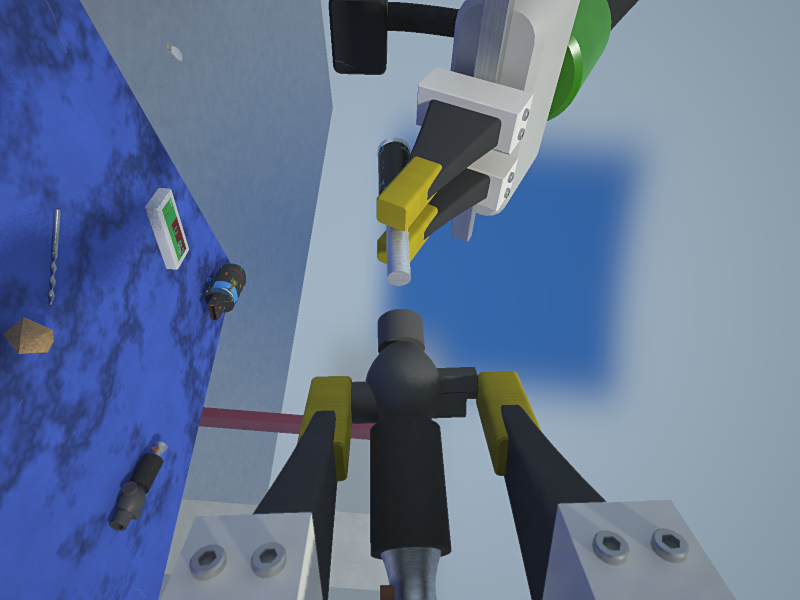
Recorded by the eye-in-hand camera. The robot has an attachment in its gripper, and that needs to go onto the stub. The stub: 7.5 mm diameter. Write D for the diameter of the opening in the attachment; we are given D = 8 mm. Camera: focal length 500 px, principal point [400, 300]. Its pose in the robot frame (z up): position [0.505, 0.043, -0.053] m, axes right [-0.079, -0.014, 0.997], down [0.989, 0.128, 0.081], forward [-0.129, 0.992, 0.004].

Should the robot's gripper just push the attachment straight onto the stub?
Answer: Yes. It's lined up and straight, so push it straight on.

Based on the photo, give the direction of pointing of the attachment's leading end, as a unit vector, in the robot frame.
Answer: [-0.86, 0.49, -0.10]

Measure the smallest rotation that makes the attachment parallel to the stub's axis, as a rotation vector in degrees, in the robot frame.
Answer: [0, 0, 0]

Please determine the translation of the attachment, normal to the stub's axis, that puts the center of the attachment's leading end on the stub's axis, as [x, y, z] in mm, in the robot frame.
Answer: [-0.1, -0.1, 0.2]
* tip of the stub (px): [399, 278]
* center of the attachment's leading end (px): [400, 321]
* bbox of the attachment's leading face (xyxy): [377, 308, 422, 333]
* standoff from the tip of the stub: 16.3 mm
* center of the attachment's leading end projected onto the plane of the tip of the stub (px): [398, 278]
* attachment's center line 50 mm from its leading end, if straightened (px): [407, 496]
